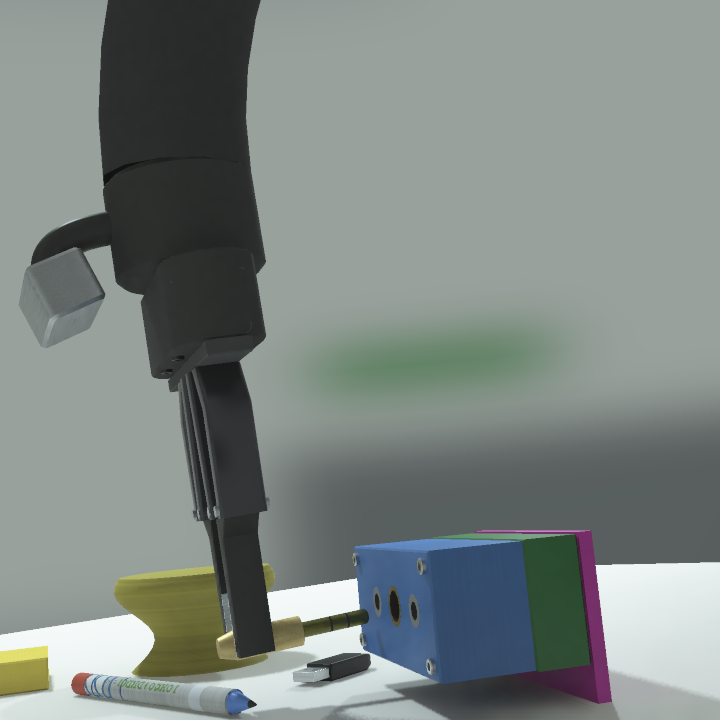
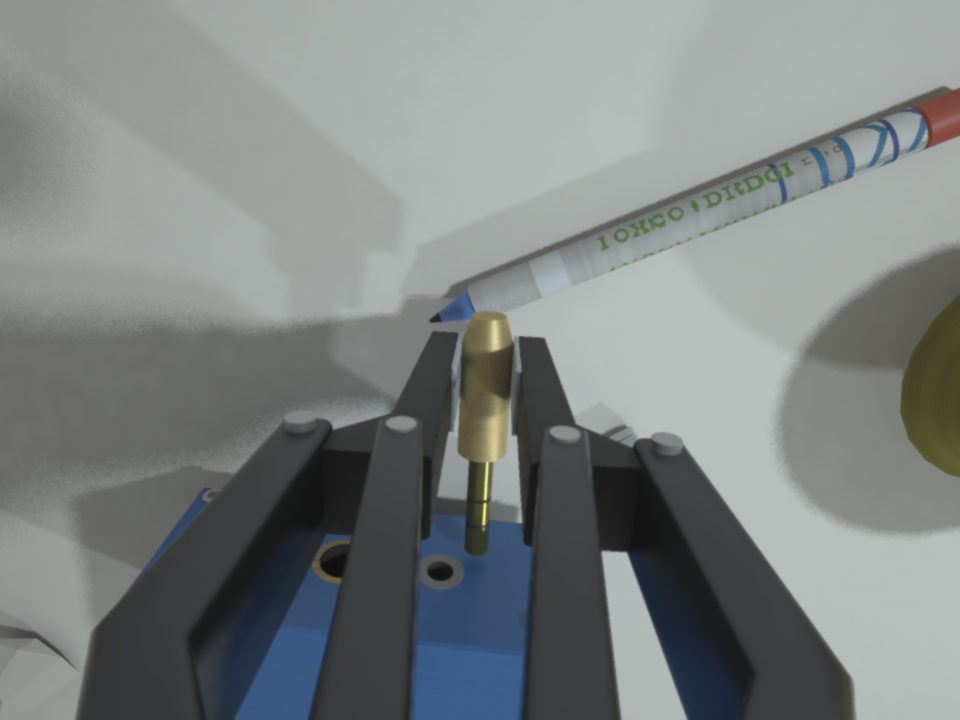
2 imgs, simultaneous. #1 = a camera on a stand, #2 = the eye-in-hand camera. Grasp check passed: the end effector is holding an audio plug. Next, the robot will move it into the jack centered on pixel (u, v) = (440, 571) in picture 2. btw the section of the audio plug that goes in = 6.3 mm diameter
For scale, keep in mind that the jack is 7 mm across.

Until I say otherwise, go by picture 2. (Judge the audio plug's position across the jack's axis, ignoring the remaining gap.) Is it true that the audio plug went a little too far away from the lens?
Yes

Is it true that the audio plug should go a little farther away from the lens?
No

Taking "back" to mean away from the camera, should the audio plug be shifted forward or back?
forward

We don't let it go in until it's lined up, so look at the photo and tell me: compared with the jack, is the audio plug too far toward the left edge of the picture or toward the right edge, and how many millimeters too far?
Toward the right edge, 8.6 mm

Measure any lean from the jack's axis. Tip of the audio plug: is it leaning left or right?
Right.

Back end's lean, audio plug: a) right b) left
b

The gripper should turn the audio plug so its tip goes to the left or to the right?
So the tip goes to the left.

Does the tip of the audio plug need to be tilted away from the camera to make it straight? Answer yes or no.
yes

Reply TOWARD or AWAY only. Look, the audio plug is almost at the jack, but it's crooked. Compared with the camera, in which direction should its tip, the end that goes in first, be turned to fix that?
AWAY
